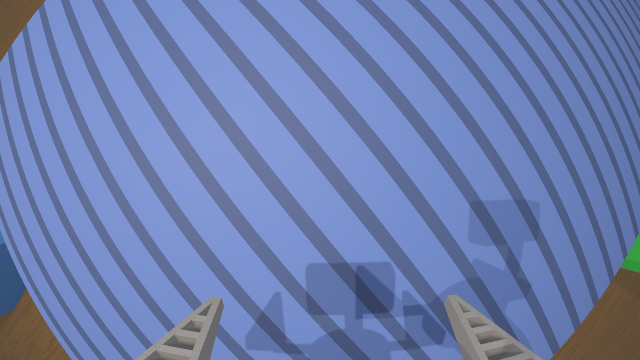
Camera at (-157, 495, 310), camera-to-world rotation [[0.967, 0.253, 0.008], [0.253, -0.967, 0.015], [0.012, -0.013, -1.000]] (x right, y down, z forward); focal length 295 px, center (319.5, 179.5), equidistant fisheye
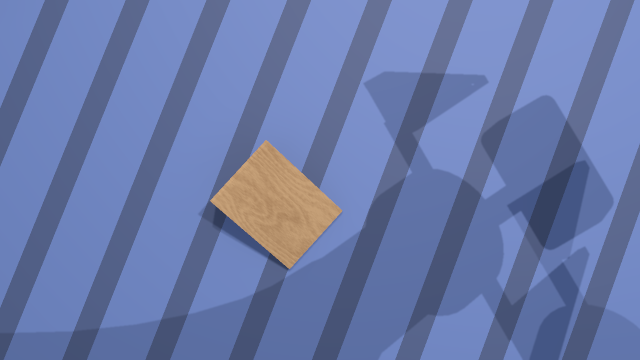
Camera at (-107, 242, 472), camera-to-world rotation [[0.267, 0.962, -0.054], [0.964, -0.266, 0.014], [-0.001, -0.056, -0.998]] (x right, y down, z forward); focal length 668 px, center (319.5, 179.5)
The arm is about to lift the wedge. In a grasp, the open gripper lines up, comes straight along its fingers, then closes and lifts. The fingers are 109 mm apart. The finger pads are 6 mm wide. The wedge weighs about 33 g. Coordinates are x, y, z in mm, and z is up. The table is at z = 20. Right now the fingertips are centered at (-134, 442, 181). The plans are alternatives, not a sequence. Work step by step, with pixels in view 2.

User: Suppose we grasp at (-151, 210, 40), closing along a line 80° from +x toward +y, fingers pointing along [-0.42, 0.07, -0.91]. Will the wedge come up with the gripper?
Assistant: Open fingertips: (172, 173) and (339, 157)
Their height above the table: 20 mm
Way in: clear.
The fingers overlap it by 10 mm from their tips.
They meet a corner or a slope.
That's too steep for friction to hold.
Answer: No.

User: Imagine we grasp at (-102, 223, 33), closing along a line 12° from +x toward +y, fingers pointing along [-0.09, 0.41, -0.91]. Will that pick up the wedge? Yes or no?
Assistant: Open fingertips: (256, 158) and (332, 306)
Their height above the table: 13 mm
Way in: a finger hits the wedge at (249, 158).
Answer: No

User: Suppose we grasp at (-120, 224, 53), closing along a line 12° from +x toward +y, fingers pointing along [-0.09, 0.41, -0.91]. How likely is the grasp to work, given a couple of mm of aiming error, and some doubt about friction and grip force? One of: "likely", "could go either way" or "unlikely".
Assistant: Open fingertips: (248, 127) and (327, 282)
Their height above the table: 33 mm
Way in: clear.
Between the pads: nothing. They close 5 mm short of it.
Answer: unlikely

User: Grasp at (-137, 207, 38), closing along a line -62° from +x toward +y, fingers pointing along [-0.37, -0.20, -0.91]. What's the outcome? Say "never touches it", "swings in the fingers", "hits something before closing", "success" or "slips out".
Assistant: Open fingertips: (194, 245) and (317, 130)
Their height above the table: 18 mm
Way in: clear.
The fingers overlap it by 5 mm from their tips.
Width at the pads: 53 mm
Once gripped, the pads press on it about 5° from head-on.
Weight: about 33 g
Center of mass: (268, 196)
The pads can hold that.
Answer: success

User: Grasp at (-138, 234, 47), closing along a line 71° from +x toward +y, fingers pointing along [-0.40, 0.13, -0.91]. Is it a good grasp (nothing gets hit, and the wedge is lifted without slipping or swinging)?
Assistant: Open fingertips: (210, 168) and (381, 177)
Their height above the table: 27 mm
Way in: clear.
The fingers overlap it by 1 mm from their tips.
They meet a corner or a slope.
That's too steep for friction to hold.
Answer: No.
